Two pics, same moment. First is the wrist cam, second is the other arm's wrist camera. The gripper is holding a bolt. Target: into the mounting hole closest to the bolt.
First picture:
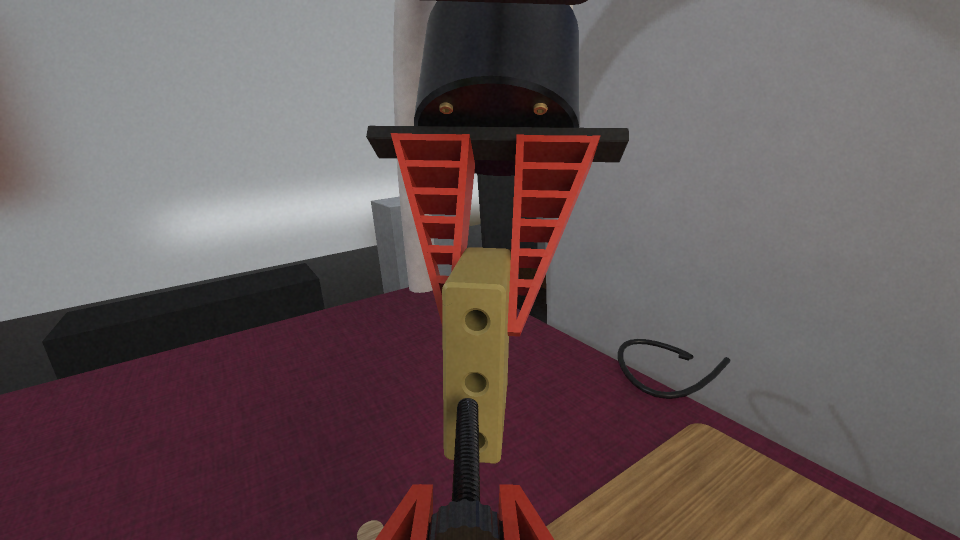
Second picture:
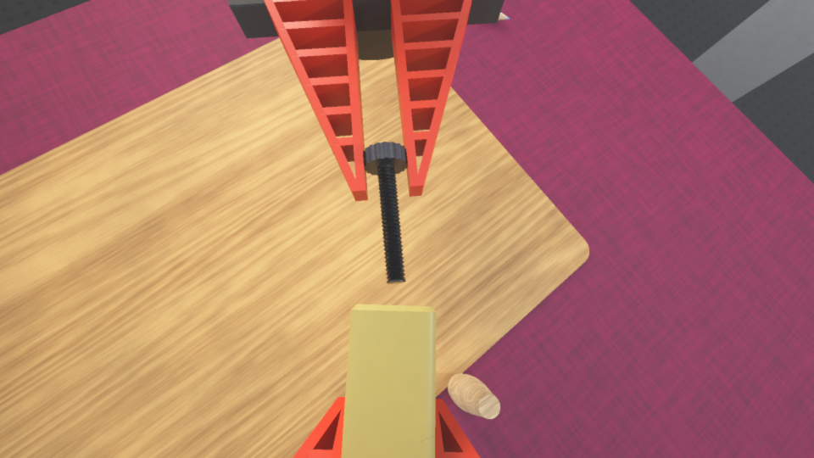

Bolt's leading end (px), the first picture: (467, 406)
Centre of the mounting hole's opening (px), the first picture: (475, 384)
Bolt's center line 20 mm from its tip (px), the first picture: (466, 461)
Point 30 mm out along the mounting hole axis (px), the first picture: (458, 457)
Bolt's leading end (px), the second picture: (396, 282)
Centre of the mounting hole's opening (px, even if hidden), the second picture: (391, 305)
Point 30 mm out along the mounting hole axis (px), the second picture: (395, 204)
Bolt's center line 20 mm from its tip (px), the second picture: (390, 218)
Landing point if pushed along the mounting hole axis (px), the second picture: (395, 305)
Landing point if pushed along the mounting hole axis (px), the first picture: (470, 392)
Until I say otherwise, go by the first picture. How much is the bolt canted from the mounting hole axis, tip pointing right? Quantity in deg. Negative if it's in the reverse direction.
-8
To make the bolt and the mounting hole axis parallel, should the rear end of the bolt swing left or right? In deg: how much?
8° left
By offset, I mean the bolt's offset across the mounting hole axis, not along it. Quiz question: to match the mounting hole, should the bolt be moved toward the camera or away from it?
Toward it
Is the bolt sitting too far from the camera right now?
Yes
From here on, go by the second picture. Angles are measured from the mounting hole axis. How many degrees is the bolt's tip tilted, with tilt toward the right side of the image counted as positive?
7°
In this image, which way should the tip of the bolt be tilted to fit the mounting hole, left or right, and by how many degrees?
Left, 7 degrees
